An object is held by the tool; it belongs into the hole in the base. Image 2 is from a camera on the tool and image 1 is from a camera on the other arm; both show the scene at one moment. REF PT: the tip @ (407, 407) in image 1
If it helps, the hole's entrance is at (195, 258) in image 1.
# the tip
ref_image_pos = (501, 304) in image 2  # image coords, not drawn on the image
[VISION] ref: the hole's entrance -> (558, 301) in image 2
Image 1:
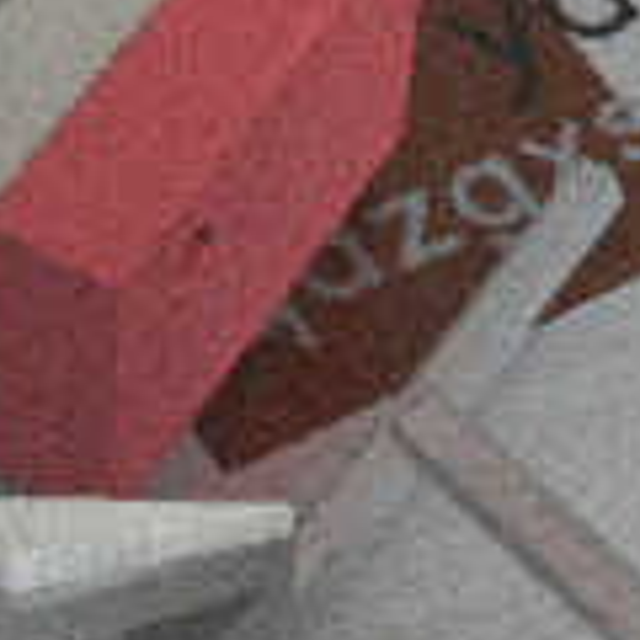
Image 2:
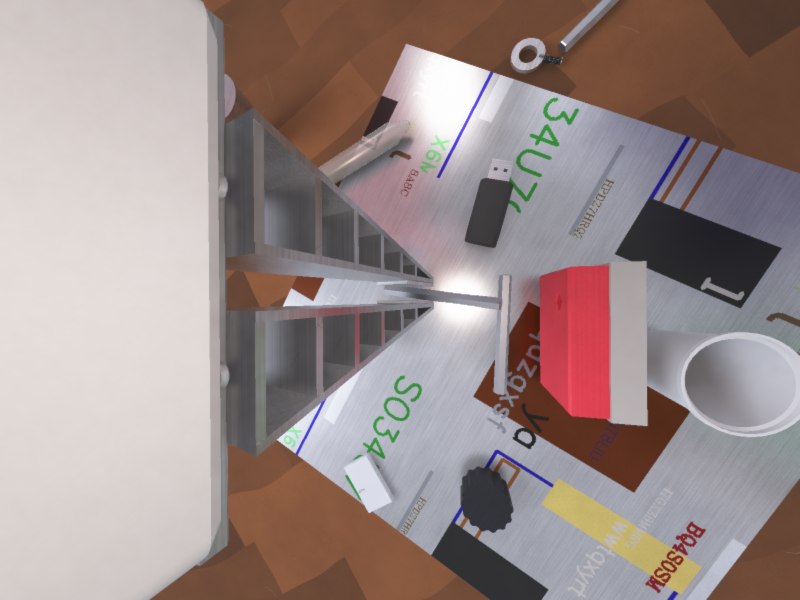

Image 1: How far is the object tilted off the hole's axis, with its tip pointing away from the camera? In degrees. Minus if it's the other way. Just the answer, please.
-10
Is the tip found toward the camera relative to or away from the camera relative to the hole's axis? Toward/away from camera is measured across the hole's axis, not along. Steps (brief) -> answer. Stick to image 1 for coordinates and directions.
Image 1: tip at (407, 407), hole at (195, 258)
Image 2: tip at (501, 304), hole at (558, 301)
Let g be the gap along the axis, d the offset away from image 1's camera, and s the offset downward in image 1
s ≈ 3.2 mm
In image 1 it looks 23.5 mm out along the axis: 0.96 g + 0.29 d = 23.5
In image 2 it looks 1.0 mm across the axis (down is positive): 0.52 d - 0.85 s = 1.0
Solving: g = 22.3 mm, d = 7.2 mm
Answer: away
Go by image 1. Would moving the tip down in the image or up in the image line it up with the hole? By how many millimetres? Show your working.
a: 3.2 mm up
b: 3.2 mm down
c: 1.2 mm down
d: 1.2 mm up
Tip at (407, 407), hole at (195, 258)
Gap along the axis ≈ 22.4 mm
Pushed straight in, it lands at (198, 299)
Its miss has a component of 34.8 px down in the image
Scale that way ≈ 10.85 px/mm
Offset = 34.8 / 10.85 = 3.2 mm
Answer: a
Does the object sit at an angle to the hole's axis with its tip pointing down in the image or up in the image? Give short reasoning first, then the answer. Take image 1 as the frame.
Tip at (407, 407)
20 mm back along its center line: (567, 556)
If it were straight, that would be at (599, 507)
The difference has a component of 58.6 px down in the image
At about 11.09 px/mm, that's 58.6 / 11.09 = 5.3 mm
Its tail end leans asin(5.3 / 20) = 15° that way, so its tip points up in the image
Answer: up
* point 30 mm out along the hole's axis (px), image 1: (484, 406)
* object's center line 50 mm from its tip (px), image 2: (410, 292)
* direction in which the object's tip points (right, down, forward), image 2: [0.86, 0.12, -0.50]
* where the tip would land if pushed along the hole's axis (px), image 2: (552, 303)
